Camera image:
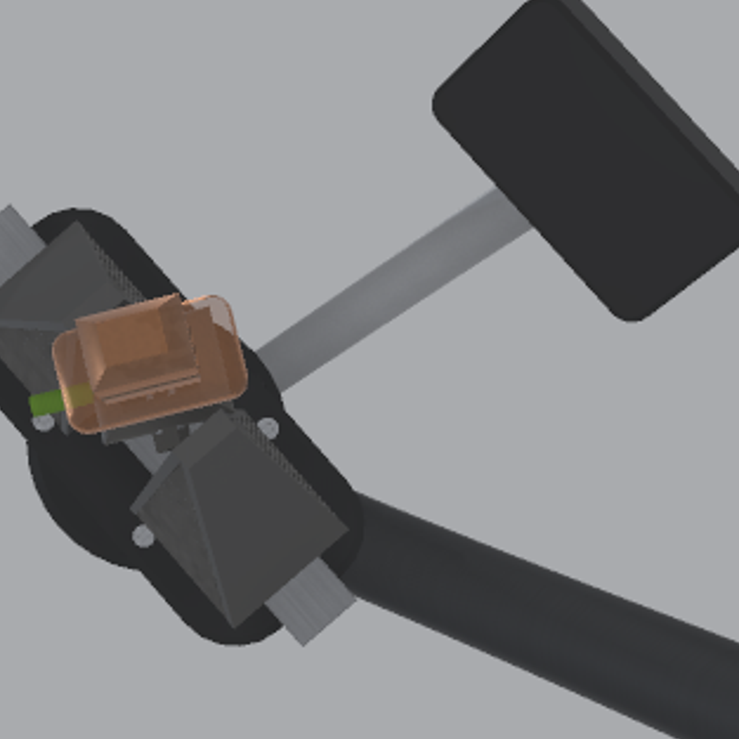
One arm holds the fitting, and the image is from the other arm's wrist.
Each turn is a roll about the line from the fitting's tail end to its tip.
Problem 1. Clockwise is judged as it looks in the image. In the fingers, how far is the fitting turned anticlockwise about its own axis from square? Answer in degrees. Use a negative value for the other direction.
-27
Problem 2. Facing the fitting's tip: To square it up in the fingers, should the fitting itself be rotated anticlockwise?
Yes
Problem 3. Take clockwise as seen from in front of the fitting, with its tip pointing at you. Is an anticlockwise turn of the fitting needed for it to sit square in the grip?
Yes
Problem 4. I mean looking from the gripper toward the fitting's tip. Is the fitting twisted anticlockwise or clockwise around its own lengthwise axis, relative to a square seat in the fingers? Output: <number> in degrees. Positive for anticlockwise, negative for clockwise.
27
